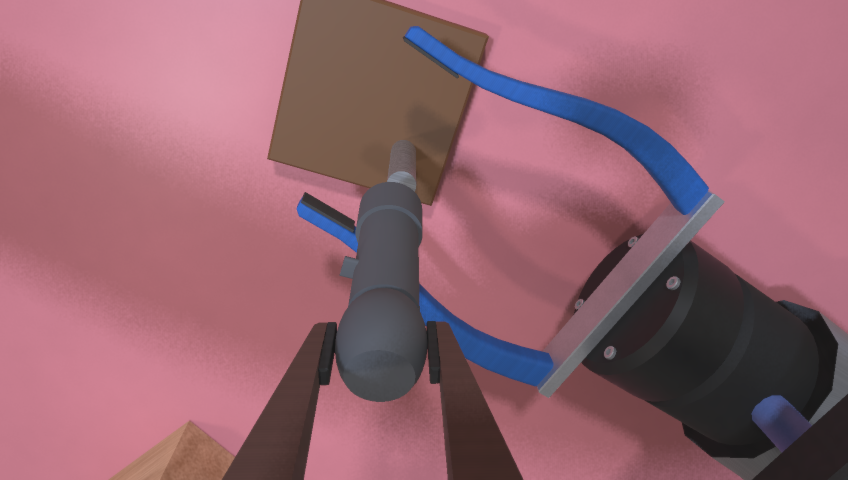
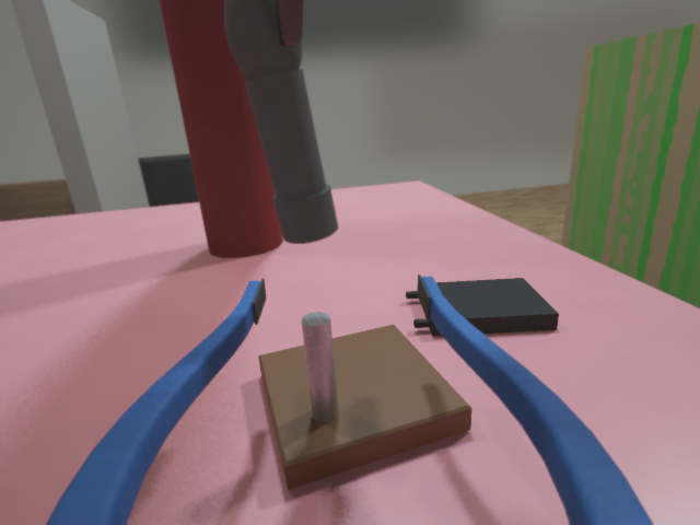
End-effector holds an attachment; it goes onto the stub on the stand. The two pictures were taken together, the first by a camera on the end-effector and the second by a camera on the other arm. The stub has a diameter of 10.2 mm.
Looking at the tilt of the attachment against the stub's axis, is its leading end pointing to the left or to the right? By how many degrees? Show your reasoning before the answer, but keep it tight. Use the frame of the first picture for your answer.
Leading end at (390, 209)
50 mm back along its center line: (383, 318)
If it were straight, that would be at (382, 292)
The difference has a component of 2.5 px to the right
At about 4.46 px/mm, that's 2.5 / 4.46 = 0.6 mm
Its back end leans asin(0.6 / 50) = 1° that way, so its leading end points to the left
Answer: 1° left
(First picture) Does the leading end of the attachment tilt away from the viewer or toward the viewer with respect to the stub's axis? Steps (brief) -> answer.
Leading end at (390, 209)
50 mm back along its center line: (383, 318)
If it were straight, that would be at (382, 292)
The difference has a component of 26.8 px away from the viewer
At about 3.84 px/mm, that's 26.8 / 3.84 = 7.0 mm
Its back end leans asin(7.0 / 50) = 8° that way, so its leading end points toward the viewer
Answer: toward
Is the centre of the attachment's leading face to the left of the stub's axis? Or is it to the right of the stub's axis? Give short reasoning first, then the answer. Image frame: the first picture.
Leading end at (390, 209), stub at (401, 185)
Gap along the axis ≈ 29.9 mm
Pushed straight on, it lands at (394, 177)
Its miss has a component of 8.1 px to the left
Scale that way ≈ 2.91 px/mm
Offset = 8.1 / 2.91 = 2.8 mm
Answer: left
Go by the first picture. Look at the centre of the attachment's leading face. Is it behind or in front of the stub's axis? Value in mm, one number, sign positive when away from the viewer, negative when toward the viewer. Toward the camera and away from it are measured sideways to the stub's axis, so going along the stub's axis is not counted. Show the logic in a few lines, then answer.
The first picture: leading end at (390, 209), stub at (401, 185)
The second picture: leading end at (311, 232), stub at (315, 318)
Let g be the gap along the axis, d the offset away from the first picture's camera, and s the offset to the right in the first picture
s ≈ -2.8 mm
In the first picture it looks 7.3 mm out along the axis: 0.33 g + 0.94 d + 0.02 s = 7.3
In the second picture it looks 28.2 mm out along the axis: 0.88 g - 0.19 d - 0.43 s = 28.2
Solving: g = 30.1 mm, d = -2.7 mm
Answer: -2.7
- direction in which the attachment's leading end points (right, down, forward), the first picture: [-0.01, -0.54, 0.84]
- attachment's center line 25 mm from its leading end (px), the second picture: (293, 157)
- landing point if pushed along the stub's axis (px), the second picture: (319, 313)
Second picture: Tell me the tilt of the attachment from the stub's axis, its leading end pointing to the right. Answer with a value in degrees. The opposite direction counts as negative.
7
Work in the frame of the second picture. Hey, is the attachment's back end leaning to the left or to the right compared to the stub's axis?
left
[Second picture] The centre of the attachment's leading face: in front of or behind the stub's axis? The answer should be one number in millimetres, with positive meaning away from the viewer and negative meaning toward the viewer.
3.6
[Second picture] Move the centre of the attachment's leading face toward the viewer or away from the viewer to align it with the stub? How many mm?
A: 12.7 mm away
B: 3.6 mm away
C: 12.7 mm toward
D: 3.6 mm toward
D
